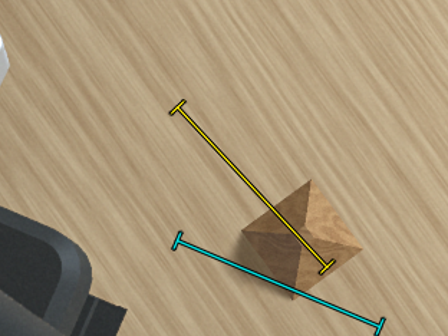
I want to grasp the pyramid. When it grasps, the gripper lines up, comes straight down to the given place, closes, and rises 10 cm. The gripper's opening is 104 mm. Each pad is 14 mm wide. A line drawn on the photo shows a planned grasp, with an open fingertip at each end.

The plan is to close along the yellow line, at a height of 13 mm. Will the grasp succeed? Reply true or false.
false
